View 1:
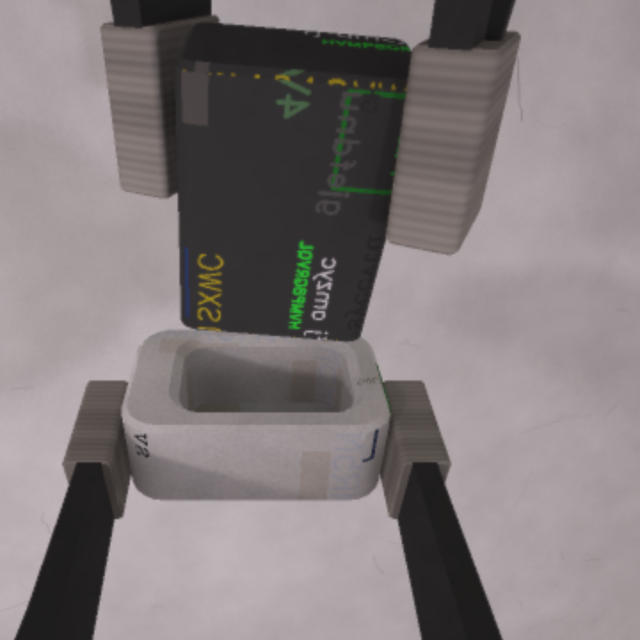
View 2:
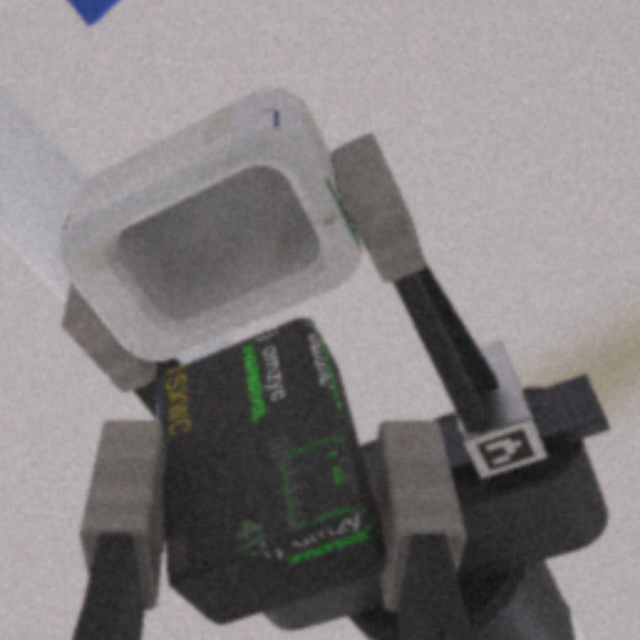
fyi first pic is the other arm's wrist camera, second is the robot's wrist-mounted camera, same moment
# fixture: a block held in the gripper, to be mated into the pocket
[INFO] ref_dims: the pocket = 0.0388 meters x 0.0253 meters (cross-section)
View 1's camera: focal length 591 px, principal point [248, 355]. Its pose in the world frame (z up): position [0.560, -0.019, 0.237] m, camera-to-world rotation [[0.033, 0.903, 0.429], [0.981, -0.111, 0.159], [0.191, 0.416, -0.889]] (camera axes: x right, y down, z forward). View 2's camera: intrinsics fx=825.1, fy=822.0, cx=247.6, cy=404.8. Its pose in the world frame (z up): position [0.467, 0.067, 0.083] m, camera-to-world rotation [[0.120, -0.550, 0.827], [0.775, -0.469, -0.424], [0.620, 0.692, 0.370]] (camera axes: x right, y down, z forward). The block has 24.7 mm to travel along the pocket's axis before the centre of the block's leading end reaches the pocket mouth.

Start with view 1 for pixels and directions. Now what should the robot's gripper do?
Tilt the block's tail end 4 degrees left and 9 degrees farther from the camera, pivoting on its leading end. Turn it 3 degrees counterclockwise, as seen from its tail end. Move the block 13 mm farther from the camera. Then slide it straight in.
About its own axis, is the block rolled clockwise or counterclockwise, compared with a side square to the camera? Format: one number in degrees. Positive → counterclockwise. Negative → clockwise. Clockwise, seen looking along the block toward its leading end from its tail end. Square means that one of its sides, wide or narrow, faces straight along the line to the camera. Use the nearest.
3
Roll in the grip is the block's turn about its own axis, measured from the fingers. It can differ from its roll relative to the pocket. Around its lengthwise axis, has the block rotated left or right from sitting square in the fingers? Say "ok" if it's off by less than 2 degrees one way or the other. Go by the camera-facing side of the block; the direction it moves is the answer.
Right
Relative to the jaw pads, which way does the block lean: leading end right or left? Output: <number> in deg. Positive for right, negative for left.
-7
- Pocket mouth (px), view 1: [266, 370]
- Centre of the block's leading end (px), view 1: [271, 305]
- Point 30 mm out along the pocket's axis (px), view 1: [268, 249]
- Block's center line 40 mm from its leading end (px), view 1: [297, 82]
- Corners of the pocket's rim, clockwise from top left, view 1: [185, 340], [343, 340], [359, 406], [175, 406]
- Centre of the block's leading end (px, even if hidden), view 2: [247, 373]
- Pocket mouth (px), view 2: [217, 253]
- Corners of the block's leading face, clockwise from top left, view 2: [156, 376], [304, 314], [336, 370], [197, 425]
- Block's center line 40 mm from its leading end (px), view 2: [277, 553]
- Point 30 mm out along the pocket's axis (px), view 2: [210, 342]
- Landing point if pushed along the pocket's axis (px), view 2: [249, 300]
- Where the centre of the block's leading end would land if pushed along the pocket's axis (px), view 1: [268, 407]
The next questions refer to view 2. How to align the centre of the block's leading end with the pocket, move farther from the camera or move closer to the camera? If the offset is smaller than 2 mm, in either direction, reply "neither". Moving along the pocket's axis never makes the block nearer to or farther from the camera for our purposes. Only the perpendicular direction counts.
Closer
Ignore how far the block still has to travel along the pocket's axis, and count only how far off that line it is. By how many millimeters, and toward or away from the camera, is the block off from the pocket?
11 mm away from the camera.
